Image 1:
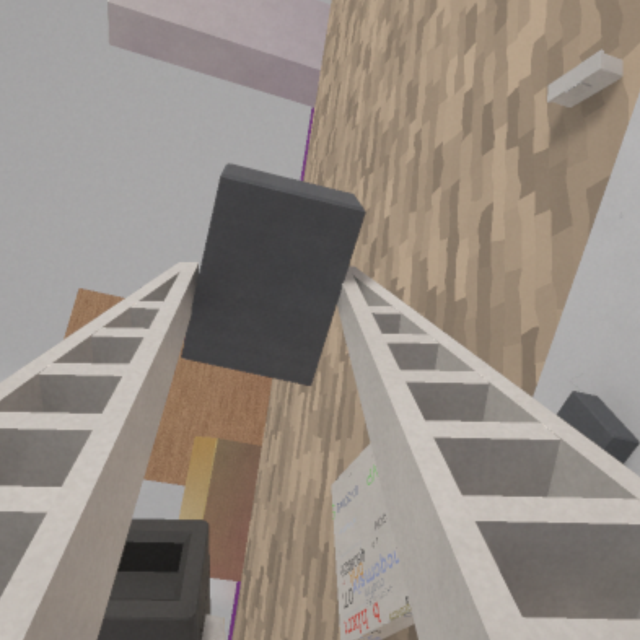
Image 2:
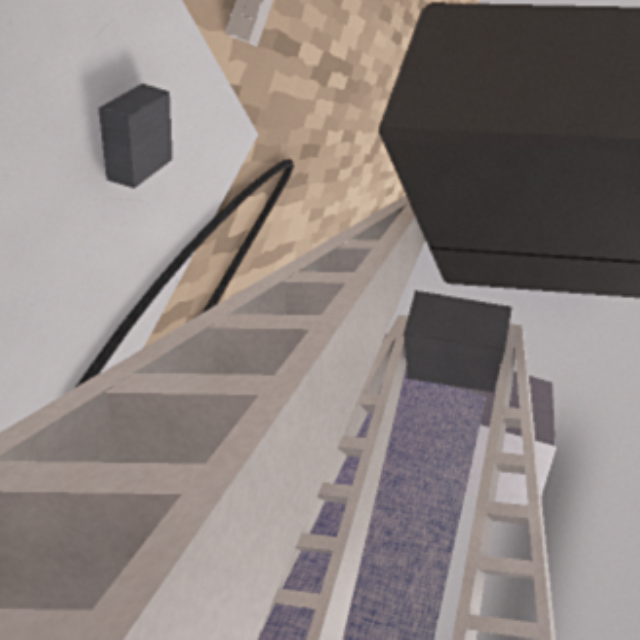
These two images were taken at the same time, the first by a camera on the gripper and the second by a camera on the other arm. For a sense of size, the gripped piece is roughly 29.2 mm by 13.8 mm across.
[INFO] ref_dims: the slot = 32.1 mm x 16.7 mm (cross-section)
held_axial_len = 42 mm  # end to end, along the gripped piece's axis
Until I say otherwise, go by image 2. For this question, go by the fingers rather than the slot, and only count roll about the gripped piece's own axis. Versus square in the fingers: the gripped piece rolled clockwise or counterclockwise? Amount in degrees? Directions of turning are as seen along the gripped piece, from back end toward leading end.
0 degrees
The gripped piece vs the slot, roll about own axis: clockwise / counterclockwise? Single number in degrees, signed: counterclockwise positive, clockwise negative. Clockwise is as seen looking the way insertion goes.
0
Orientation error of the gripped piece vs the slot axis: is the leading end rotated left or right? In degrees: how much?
12 degrees right
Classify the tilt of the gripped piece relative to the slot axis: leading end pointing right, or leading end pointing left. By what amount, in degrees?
12 degrees right
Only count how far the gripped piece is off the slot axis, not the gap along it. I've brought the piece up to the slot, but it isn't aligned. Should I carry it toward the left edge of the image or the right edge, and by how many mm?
The right edge, 29.4 mm
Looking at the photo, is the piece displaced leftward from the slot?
Yes
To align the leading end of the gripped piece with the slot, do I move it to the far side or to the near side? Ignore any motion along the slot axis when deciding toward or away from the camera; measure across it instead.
near side
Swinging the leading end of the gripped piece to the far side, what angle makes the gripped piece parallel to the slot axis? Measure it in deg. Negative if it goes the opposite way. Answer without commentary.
5
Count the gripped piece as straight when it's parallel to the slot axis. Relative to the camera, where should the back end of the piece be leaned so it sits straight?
Toward the camera
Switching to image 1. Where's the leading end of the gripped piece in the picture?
(247, 358)
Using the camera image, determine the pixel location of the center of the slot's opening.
(116, 562)
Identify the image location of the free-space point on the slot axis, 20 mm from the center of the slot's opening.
(111, 500)
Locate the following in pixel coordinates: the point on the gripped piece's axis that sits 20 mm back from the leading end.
(268, 279)
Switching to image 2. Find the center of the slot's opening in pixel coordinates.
(561, 227)
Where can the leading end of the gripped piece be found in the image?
(459, 319)
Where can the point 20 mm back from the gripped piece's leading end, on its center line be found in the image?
(457, 343)
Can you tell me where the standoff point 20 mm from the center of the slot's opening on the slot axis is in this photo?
(566, 273)
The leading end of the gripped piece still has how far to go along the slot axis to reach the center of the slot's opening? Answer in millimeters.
59.0 mm
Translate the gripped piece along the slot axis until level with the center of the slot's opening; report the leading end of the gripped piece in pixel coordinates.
(409, 205)
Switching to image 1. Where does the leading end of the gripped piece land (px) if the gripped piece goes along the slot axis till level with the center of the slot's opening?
(245, 554)
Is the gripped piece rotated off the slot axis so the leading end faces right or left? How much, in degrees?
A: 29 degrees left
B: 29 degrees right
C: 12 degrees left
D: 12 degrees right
C
